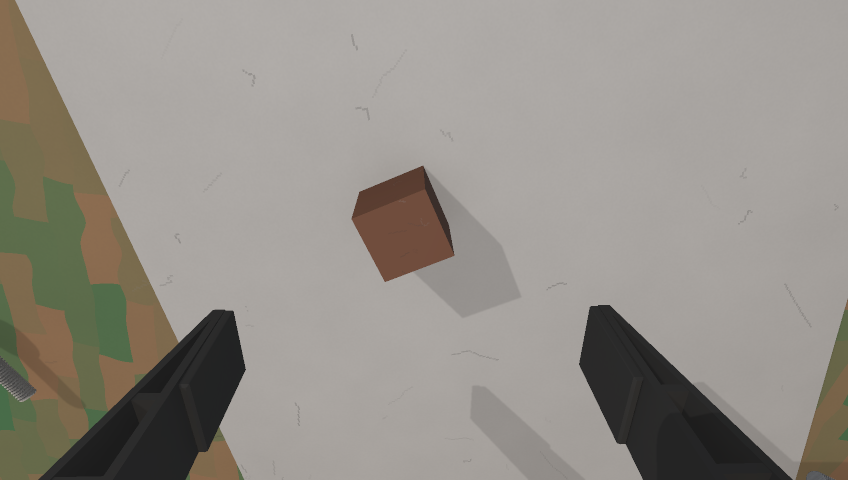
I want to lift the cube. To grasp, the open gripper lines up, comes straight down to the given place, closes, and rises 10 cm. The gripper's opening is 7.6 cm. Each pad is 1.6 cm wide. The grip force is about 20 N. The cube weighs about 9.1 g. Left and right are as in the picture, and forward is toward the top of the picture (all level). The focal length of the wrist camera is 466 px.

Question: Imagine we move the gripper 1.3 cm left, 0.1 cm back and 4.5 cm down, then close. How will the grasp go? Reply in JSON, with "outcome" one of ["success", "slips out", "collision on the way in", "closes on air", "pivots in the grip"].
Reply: {"outcome": "success"}

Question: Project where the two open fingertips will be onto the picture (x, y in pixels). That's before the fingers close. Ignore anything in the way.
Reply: (245, 251) and (491, 249)

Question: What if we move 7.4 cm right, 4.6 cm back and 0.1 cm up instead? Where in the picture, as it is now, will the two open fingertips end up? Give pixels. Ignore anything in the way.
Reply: (549, 478) and (830, 472)
